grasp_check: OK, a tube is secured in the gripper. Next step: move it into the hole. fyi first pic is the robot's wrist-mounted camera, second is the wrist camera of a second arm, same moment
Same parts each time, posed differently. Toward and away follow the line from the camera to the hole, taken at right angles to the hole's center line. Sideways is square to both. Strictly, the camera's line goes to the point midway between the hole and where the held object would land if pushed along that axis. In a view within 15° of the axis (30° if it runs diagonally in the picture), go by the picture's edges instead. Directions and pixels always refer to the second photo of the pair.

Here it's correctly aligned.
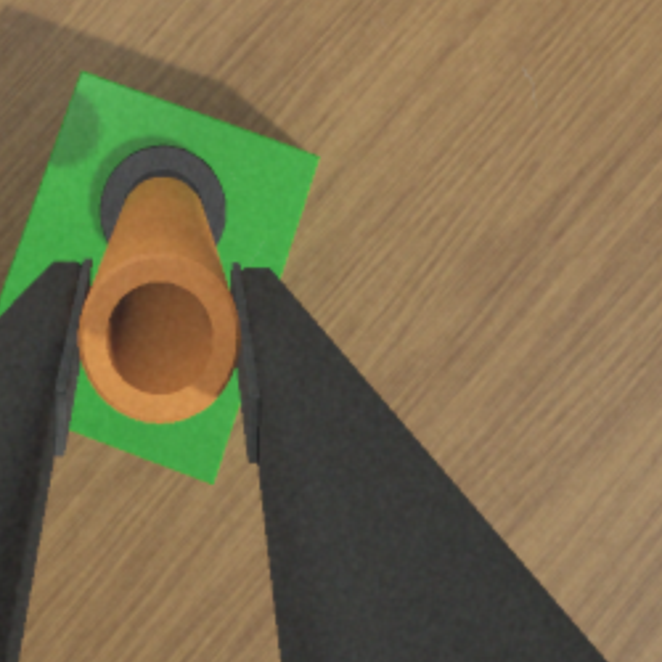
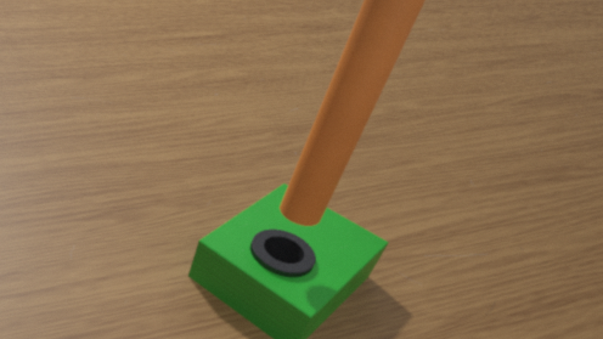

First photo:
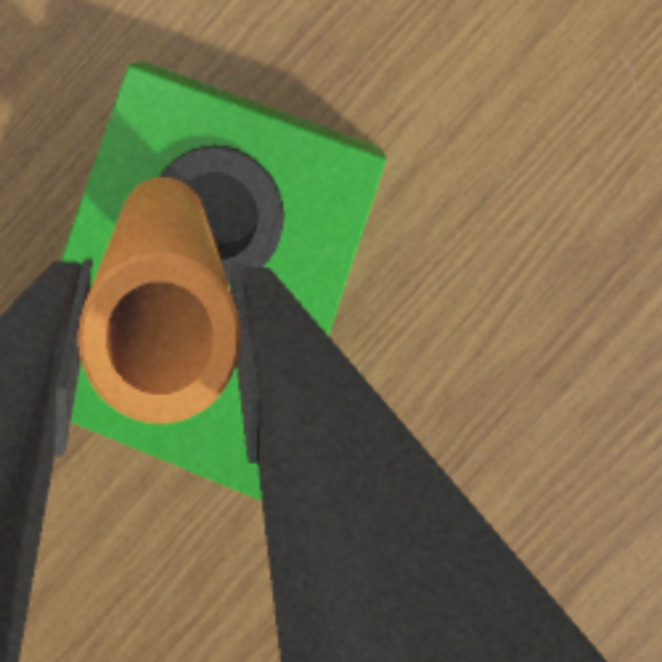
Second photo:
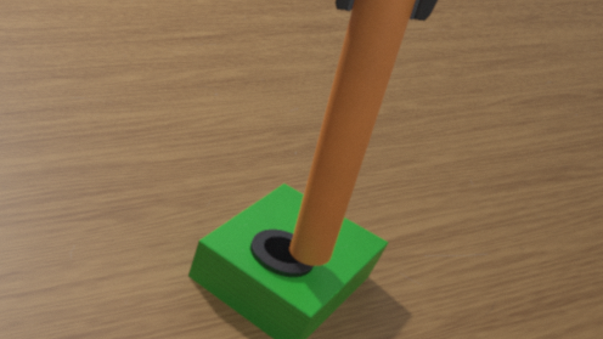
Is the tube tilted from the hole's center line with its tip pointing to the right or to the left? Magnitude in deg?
right, 7 degrees
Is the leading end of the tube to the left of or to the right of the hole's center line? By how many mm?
right, 11 mm

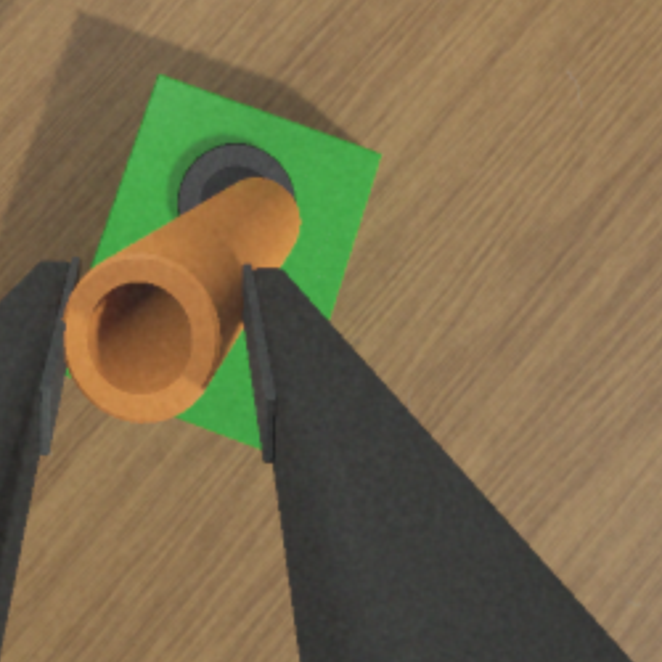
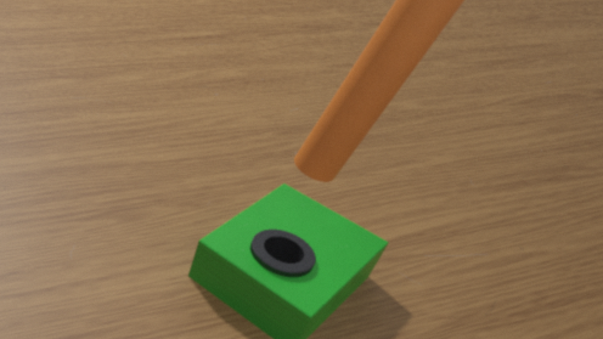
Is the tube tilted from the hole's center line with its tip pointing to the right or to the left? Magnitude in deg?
left, 9 degrees
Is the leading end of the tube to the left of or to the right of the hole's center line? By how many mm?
left, 2 mm

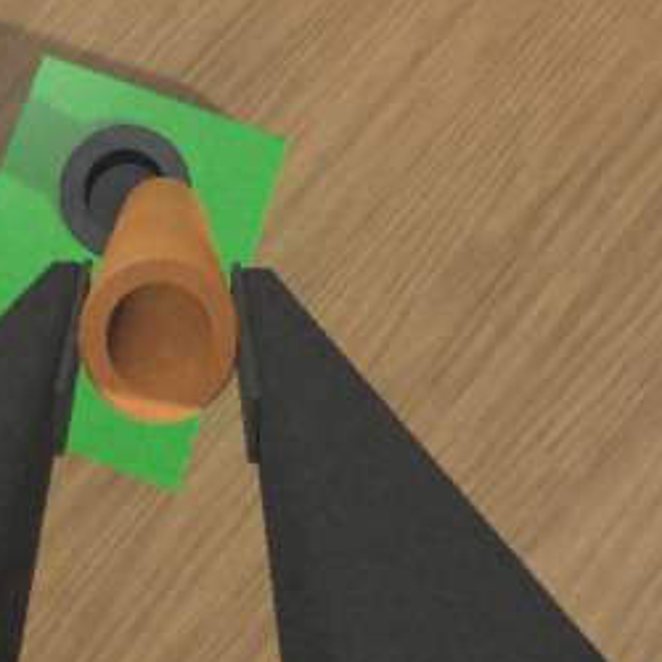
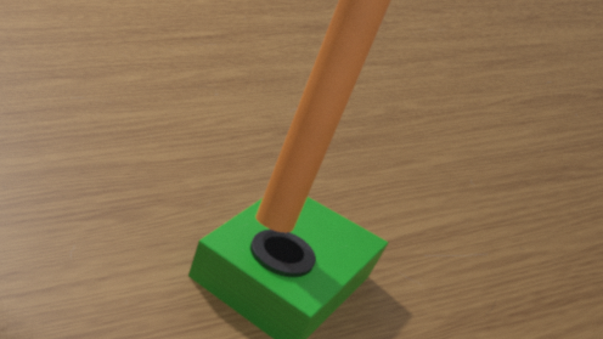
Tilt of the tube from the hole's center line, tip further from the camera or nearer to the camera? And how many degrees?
nearer, 12 degrees
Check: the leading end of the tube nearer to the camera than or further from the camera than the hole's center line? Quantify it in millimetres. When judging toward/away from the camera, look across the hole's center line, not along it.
further, 7 mm
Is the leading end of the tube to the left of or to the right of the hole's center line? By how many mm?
left, 9 mm

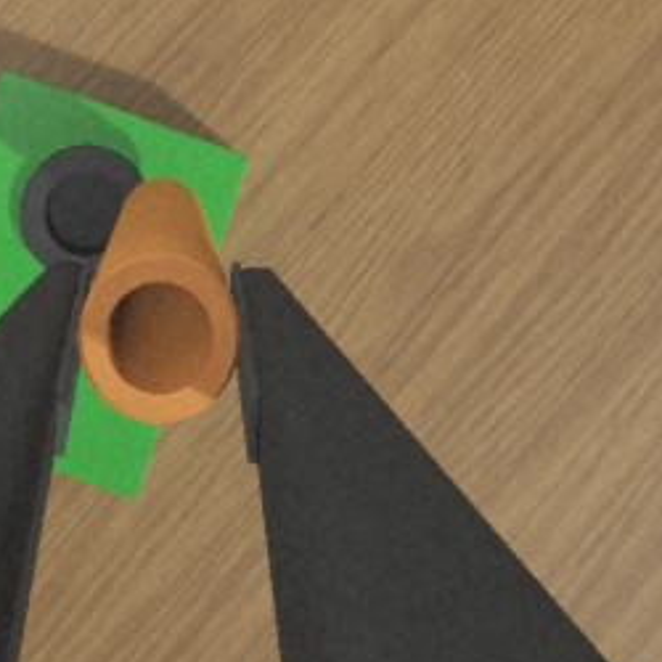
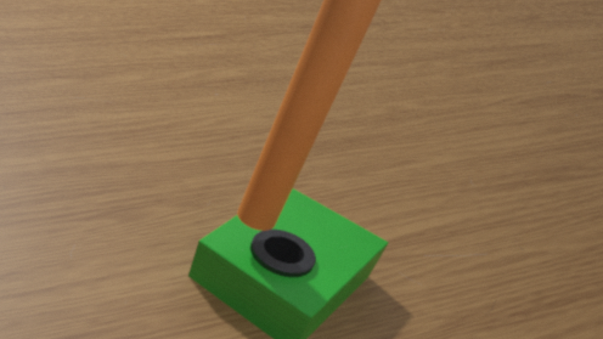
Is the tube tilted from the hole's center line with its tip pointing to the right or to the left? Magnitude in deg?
left, 2 degrees
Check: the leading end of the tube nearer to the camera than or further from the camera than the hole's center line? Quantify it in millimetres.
further, 1 mm
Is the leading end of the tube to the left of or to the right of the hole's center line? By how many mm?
left, 17 mm
